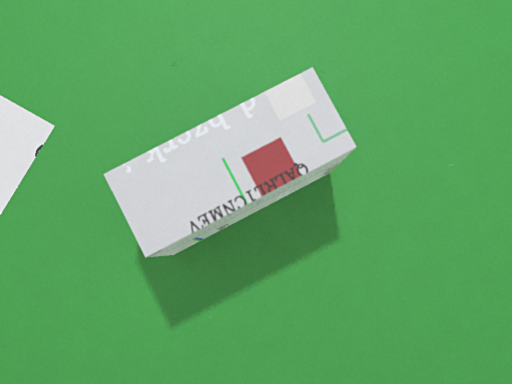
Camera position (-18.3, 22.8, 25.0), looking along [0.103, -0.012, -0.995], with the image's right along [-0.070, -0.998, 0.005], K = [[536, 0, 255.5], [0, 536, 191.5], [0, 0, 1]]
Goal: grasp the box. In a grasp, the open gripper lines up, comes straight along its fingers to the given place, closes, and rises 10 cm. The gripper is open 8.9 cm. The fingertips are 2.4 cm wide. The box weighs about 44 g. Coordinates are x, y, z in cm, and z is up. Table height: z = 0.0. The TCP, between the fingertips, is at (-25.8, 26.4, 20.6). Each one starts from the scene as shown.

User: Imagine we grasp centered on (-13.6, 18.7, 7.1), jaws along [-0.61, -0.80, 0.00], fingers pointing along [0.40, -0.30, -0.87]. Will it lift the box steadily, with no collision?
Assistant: No

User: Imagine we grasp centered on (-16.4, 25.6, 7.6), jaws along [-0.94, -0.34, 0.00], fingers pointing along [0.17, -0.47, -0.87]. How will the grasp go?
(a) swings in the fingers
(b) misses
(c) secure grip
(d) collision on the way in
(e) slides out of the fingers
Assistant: b

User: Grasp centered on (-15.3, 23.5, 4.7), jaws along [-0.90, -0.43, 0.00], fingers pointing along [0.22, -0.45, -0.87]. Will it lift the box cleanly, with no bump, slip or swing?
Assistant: Yes.

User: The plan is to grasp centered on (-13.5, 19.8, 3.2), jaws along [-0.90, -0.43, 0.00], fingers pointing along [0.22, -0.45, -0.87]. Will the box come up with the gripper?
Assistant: Yes.

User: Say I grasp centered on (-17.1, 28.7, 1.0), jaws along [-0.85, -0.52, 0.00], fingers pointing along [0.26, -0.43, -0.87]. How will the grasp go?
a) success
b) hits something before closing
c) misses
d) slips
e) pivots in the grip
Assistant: c

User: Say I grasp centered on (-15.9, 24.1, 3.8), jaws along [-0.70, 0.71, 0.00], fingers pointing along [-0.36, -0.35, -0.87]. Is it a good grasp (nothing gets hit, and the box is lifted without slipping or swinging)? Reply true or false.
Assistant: false
